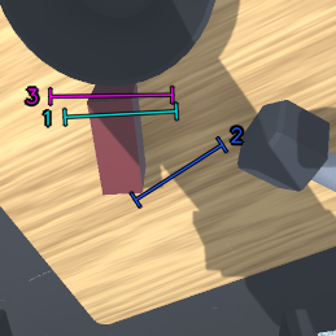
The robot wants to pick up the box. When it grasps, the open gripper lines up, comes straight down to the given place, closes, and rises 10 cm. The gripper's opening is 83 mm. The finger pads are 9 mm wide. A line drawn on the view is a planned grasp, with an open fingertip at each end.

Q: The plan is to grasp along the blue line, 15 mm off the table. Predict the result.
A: The fingers miss it, and close on air.
